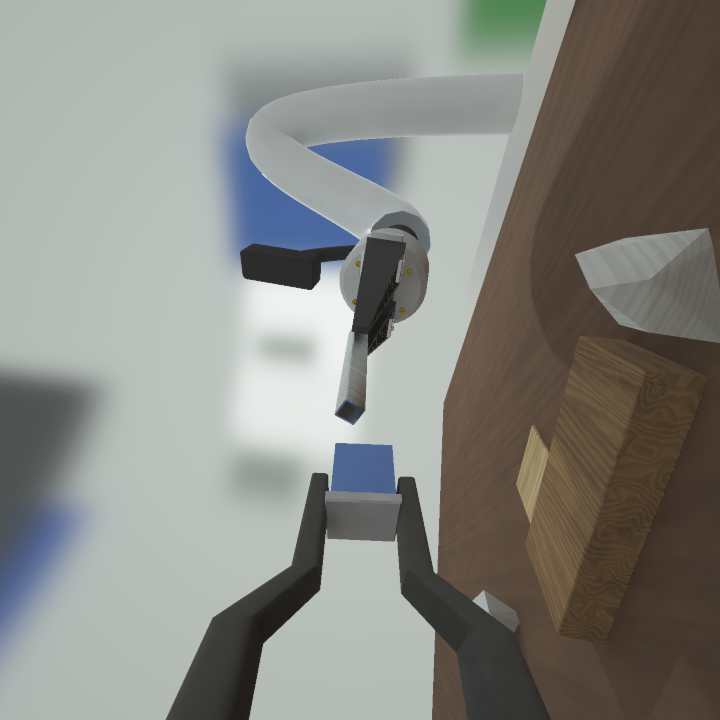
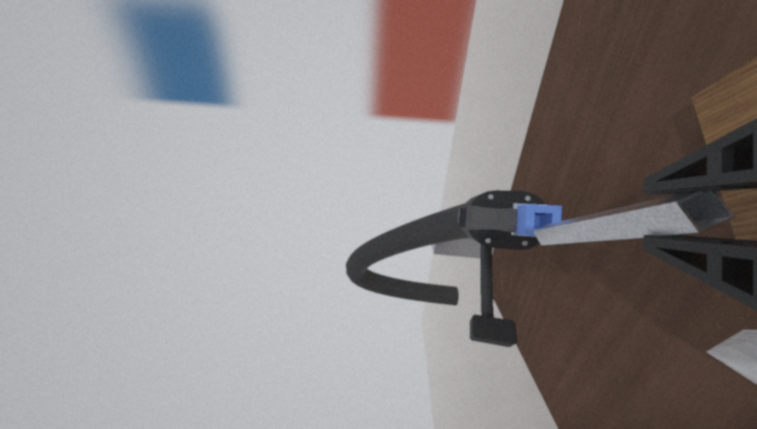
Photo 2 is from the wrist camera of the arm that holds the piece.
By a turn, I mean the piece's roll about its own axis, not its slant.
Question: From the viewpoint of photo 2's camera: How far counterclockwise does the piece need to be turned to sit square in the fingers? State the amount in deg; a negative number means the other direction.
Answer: -27
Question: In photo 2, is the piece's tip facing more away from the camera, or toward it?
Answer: away
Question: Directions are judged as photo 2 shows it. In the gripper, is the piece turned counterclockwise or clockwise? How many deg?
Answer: counterclockwise, 27°
